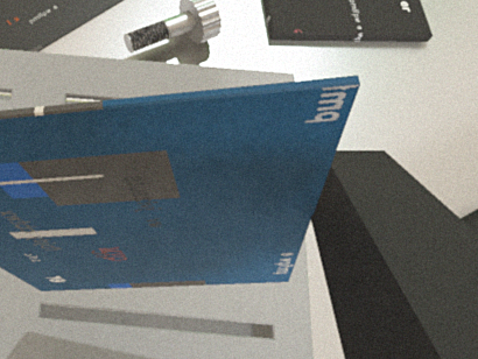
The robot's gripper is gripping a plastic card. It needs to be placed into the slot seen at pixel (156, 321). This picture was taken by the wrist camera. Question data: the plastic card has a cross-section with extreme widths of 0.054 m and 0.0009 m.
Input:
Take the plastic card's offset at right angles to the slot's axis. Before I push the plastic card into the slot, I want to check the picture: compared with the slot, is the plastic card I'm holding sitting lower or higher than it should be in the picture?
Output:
higher
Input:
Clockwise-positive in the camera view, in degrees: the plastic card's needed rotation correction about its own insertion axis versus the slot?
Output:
5°
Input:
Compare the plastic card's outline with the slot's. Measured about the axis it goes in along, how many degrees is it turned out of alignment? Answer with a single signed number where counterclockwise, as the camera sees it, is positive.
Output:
+5 degrees
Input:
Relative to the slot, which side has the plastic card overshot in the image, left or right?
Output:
Left
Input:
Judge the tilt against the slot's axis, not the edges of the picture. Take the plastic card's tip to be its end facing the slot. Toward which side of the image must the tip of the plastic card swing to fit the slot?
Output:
Left
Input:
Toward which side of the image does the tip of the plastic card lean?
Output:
Right
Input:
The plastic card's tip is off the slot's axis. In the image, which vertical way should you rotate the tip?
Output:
Up
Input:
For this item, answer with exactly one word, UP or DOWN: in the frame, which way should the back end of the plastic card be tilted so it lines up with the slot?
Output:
DOWN
